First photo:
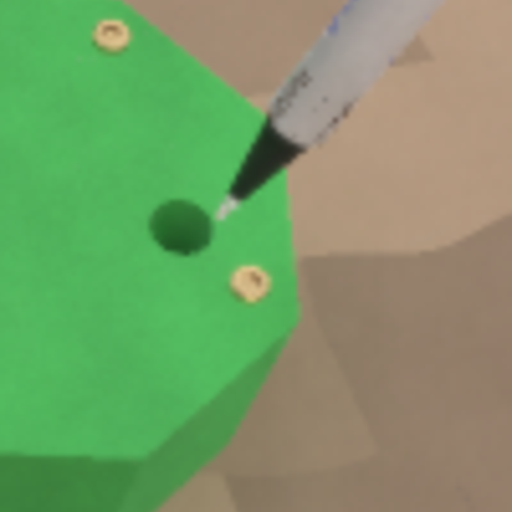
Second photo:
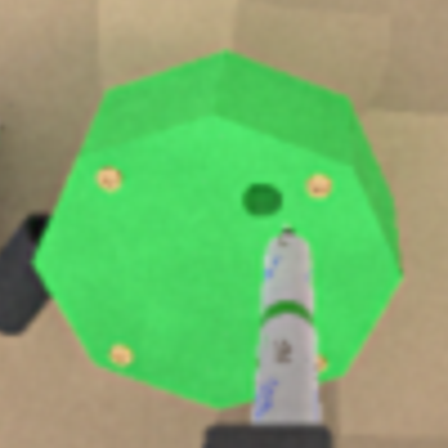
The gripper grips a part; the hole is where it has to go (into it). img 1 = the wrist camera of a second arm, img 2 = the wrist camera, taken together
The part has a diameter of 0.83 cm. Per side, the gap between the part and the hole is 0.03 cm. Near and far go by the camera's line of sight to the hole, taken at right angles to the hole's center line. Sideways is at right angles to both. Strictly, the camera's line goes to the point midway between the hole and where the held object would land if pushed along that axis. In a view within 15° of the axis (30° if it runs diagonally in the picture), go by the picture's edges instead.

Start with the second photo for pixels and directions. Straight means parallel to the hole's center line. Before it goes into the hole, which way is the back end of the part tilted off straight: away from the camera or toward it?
The back end is tilted 16.0° toward the camera.

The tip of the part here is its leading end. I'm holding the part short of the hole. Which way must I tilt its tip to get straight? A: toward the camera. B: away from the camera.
A

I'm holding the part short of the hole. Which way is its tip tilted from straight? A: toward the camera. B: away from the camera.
B

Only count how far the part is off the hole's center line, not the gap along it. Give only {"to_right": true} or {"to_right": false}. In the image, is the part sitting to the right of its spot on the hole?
{"to_right": true}

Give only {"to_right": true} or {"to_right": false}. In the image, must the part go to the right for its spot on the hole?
{"to_right": false}

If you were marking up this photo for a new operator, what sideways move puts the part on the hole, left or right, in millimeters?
Left, 5.7 mm
